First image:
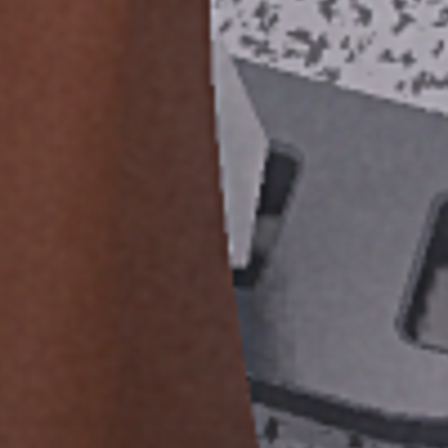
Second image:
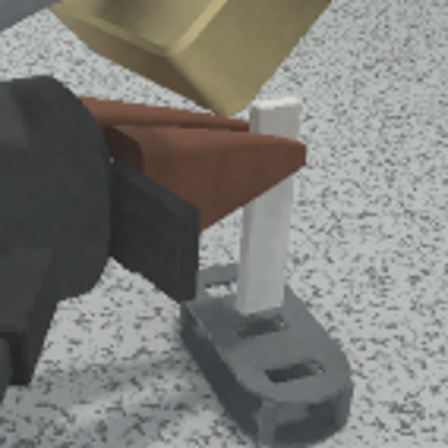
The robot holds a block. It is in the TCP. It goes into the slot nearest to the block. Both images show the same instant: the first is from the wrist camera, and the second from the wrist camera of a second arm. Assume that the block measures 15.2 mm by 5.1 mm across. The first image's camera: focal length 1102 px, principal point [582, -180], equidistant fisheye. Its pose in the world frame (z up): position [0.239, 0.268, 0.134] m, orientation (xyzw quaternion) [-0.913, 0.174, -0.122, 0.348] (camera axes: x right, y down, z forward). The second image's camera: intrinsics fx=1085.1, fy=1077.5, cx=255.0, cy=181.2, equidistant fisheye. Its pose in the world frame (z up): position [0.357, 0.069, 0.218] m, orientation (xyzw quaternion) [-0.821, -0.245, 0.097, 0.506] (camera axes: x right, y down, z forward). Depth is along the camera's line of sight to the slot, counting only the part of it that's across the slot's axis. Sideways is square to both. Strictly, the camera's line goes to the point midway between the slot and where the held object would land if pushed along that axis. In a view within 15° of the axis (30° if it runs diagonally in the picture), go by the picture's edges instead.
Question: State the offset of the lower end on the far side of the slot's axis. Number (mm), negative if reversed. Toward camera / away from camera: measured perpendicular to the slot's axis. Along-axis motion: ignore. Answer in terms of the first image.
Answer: -2
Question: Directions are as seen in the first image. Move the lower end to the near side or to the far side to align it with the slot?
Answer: Far side
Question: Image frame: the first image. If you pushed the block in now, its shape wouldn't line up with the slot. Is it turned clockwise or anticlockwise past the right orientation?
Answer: It's turned anticlockwise past it.
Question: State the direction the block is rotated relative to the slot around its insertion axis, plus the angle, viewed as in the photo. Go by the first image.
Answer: counterclockwise, 11°
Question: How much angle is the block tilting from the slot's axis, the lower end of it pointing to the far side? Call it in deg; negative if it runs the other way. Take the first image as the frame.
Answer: -6
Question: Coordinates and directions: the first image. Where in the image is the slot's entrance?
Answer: [246, 212]
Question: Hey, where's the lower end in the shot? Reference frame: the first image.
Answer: [235, 202]
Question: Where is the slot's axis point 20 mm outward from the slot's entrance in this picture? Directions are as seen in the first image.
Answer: [214, 132]
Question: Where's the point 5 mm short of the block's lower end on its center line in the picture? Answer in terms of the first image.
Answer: [223, 180]
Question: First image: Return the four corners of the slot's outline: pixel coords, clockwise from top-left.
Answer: [243, 138], [301, 155], [251, 290], [190, 270]
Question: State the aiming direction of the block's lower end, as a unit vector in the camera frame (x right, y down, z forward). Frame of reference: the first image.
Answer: [0.00, 0.72, 0.69]
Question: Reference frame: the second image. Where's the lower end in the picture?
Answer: [258, 308]
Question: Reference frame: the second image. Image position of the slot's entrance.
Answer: [261, 325]
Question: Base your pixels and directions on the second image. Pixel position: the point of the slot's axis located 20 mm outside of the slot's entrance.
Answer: [267, 272]
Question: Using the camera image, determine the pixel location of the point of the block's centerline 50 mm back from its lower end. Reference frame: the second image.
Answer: [271, 157]
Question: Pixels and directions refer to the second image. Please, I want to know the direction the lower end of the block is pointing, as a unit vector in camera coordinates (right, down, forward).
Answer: [-0.07, 0.93, 0.36]
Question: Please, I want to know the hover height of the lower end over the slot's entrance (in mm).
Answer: 8 mm
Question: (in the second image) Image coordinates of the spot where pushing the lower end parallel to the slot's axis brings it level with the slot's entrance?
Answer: [256, 327]
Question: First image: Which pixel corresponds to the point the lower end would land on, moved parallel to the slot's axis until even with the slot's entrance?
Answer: [247, 229]
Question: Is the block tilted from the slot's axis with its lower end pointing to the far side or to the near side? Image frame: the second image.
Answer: Near side
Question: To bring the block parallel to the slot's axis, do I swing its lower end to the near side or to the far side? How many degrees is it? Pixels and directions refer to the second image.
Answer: Far side, 7°
